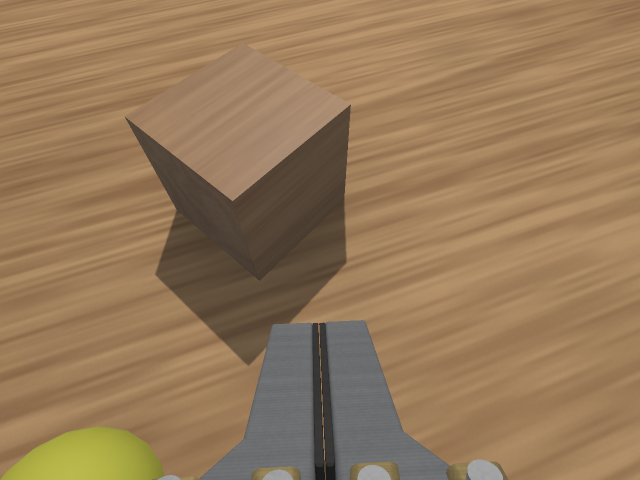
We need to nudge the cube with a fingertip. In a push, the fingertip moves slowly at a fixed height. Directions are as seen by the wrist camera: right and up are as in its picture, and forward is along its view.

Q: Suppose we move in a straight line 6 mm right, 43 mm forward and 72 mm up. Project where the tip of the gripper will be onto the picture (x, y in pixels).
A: [336, 120]

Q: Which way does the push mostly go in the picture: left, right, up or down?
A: up

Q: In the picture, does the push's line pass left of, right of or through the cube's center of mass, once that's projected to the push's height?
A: Right of it

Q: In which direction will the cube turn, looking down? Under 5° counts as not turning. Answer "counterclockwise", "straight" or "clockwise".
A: counterclockwise

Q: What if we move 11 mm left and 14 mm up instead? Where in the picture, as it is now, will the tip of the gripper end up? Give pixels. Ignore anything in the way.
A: [274, 302]

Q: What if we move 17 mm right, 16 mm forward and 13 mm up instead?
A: [379, 296]

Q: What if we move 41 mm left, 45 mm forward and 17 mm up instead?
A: [208, 274]
